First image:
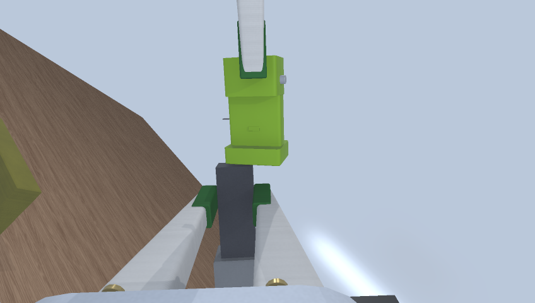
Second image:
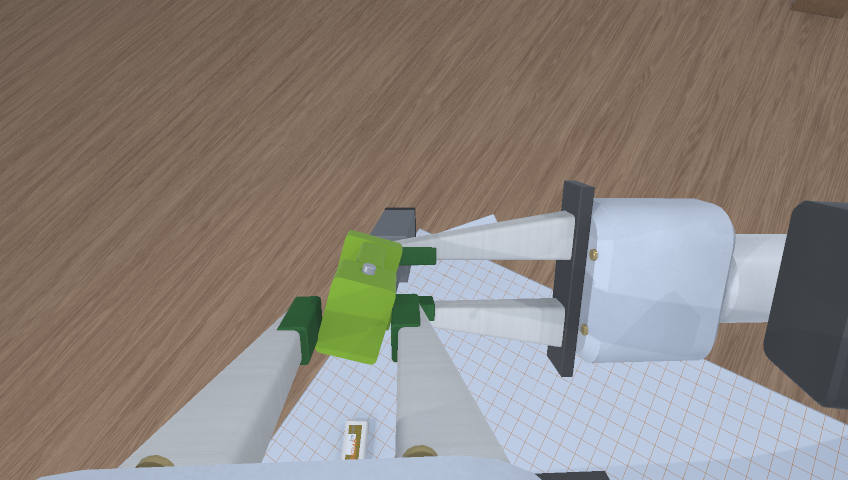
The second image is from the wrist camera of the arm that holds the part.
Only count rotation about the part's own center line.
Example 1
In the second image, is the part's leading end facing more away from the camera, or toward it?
away

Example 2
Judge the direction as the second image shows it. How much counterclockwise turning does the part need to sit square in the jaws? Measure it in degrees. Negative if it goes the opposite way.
+17

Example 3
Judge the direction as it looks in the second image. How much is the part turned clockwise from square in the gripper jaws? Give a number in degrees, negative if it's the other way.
+17
